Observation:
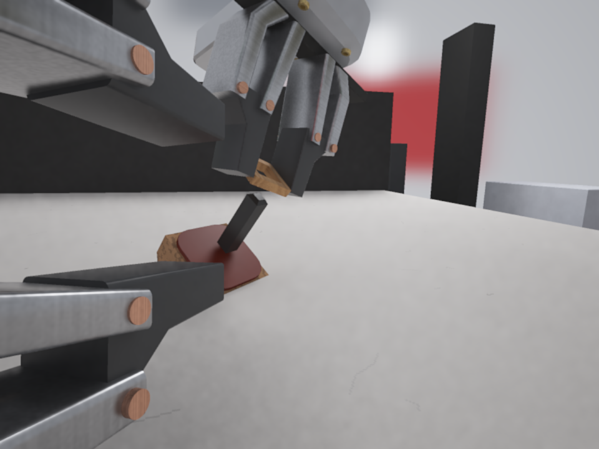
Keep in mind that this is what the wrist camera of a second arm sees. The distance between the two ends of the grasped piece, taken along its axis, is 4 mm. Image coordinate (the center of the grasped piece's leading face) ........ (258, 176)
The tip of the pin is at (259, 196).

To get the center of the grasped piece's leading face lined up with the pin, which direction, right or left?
right

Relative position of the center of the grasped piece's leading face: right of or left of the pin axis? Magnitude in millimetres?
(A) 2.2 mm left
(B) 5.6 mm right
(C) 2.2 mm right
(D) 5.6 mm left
D

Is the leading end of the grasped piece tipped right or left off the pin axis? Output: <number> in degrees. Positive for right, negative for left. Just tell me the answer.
-4

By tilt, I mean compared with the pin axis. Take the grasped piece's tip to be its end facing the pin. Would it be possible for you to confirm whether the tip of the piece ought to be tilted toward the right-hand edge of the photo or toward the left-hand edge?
It ought to be tilted toward the right-hand edge.

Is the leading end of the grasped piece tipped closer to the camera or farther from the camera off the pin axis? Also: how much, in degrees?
10° closer

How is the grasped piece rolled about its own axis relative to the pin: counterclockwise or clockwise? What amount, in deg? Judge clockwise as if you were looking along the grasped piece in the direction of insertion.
18° clockwise

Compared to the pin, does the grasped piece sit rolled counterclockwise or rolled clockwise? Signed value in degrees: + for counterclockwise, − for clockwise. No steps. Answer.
-18

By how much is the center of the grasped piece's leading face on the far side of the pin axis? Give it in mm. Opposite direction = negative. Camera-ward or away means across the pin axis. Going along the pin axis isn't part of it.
-8.8
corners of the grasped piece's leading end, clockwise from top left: (230, 154), (265, 170), (286, 198), (250, 184)
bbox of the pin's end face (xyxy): [253, 192, 265, 200]
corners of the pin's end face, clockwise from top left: (253, 193), (259, 192), (265, 199), (259, 200)
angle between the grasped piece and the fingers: 32°
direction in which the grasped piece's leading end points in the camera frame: [-0.61, 0.73, 0.32]
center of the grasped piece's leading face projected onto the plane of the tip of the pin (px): (245, 197)
